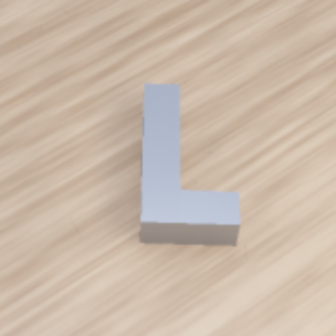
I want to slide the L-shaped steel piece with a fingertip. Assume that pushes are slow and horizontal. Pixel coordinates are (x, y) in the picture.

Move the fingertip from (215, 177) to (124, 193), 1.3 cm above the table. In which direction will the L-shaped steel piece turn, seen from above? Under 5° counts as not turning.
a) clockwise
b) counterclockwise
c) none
a

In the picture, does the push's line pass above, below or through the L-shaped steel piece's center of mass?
Below it

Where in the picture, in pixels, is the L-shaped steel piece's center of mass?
(172, 174)

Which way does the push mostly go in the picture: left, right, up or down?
left
